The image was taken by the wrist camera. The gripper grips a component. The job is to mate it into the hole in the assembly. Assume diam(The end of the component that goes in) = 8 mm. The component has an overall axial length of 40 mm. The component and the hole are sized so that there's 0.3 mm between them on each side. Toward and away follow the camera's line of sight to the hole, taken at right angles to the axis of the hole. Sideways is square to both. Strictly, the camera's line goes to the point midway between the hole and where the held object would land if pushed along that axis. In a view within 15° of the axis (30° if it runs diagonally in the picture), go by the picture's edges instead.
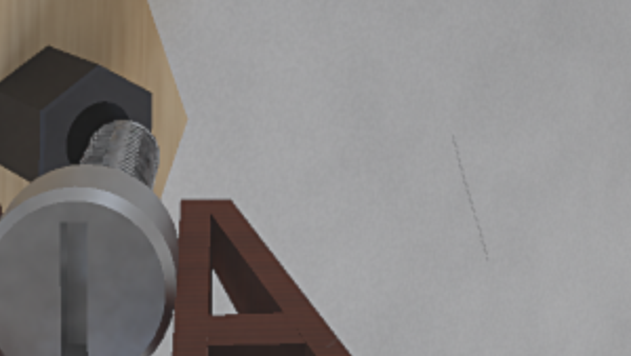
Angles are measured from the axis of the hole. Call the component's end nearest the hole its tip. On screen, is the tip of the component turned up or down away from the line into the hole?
up
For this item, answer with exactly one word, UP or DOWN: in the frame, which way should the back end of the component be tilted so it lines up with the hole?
UP
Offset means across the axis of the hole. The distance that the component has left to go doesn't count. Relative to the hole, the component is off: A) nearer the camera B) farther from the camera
A
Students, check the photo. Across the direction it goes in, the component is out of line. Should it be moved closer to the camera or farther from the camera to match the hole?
Farther
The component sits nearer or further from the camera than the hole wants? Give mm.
Nearer, 1.9 mm.
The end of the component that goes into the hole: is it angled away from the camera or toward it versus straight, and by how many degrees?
Away from the camera, 34°
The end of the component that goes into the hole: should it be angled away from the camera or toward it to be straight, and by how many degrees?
Toward the camera, 34°
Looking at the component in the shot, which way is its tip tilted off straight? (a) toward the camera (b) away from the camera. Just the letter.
b
